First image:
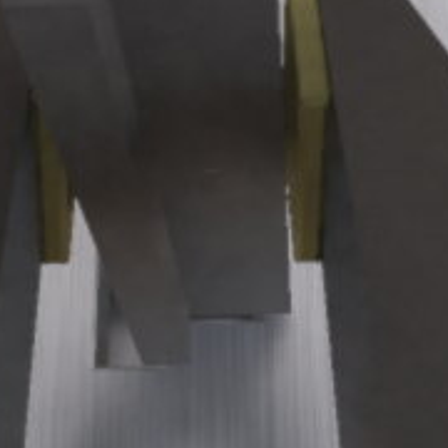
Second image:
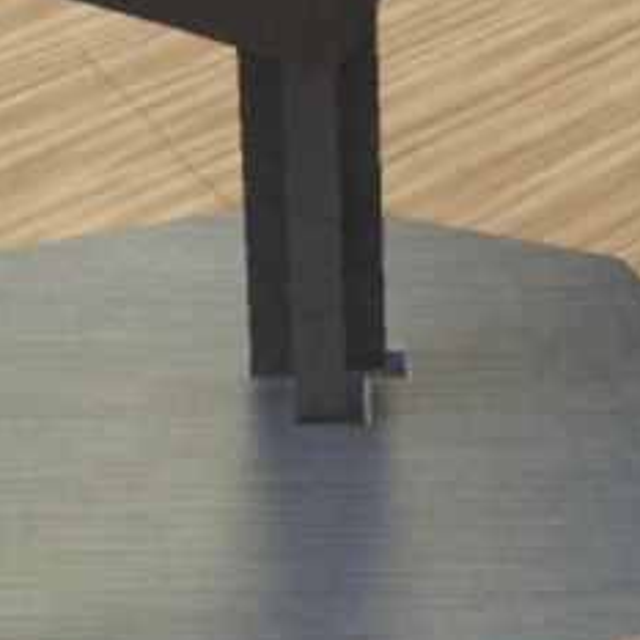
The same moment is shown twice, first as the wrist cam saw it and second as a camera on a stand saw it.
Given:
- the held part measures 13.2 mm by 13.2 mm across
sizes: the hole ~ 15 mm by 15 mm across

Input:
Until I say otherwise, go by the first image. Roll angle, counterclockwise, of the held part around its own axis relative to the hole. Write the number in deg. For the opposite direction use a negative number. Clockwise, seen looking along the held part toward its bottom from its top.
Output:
1
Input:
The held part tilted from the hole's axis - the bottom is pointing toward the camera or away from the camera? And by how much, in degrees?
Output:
2° away
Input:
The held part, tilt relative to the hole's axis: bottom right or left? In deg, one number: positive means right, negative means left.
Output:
4
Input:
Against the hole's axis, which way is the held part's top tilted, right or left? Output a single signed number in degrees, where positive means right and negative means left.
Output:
-4
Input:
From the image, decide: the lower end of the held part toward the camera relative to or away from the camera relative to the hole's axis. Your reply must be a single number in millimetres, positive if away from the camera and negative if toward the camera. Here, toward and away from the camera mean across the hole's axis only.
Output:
-1
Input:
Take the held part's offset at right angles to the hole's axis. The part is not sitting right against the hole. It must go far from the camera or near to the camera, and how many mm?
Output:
Far from the camera, by 1 mm.
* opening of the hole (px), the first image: (180, 280)
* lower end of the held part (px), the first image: (216, 287)
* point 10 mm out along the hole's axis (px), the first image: (179, 244)
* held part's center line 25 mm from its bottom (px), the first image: (200, 200)
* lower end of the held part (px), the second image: (319, 383)
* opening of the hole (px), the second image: (330, 383)
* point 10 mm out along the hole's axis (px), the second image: (331, 293)
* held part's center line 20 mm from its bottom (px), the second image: (312, 191)
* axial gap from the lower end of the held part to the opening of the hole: 2 mm
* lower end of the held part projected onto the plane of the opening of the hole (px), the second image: (319, 400)
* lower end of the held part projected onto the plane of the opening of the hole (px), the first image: (216, 293)
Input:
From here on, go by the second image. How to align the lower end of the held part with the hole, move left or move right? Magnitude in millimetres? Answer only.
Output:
1 mm right
